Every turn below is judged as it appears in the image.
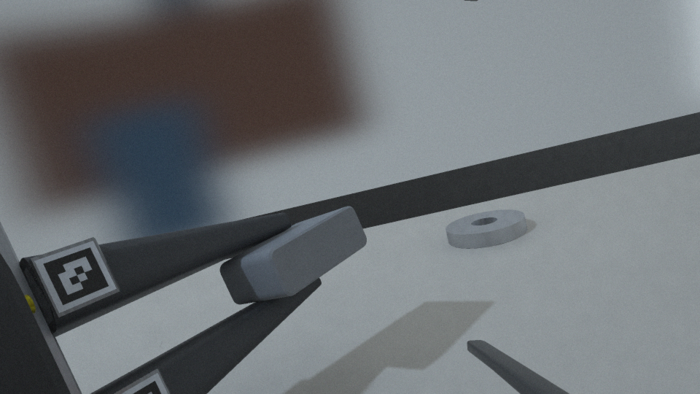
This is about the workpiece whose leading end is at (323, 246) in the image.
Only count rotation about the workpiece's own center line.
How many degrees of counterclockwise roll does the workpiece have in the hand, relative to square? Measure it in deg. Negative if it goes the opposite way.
+3.5
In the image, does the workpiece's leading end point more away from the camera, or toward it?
toward
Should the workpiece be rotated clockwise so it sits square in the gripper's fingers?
yes
